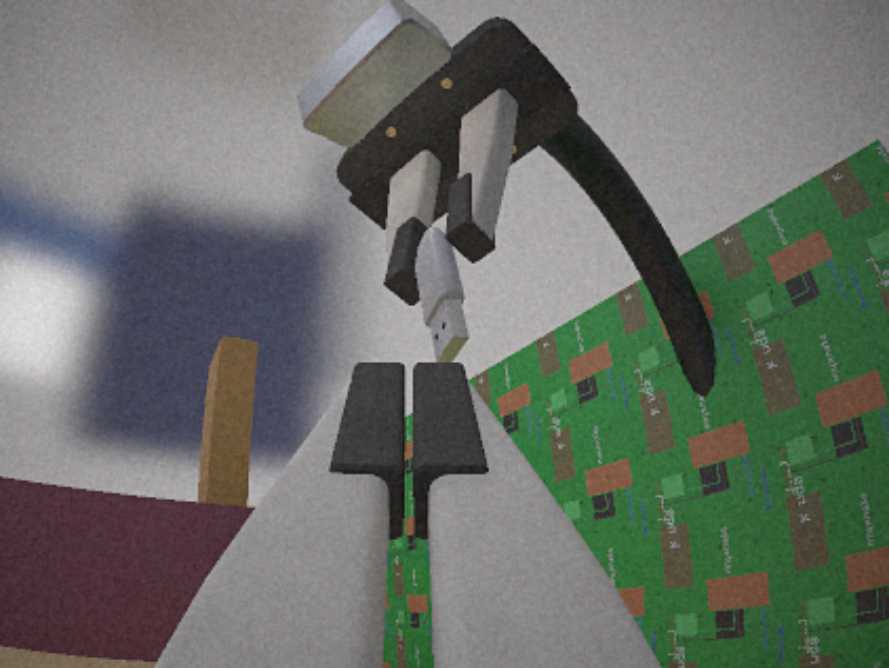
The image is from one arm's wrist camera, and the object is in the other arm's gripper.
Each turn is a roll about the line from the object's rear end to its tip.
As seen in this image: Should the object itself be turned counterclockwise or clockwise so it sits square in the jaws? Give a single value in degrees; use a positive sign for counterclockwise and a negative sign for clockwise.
-27
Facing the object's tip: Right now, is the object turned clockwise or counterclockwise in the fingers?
counterclockwise
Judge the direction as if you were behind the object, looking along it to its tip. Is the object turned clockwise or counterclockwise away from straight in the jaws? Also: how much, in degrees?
27 degrees clockwise
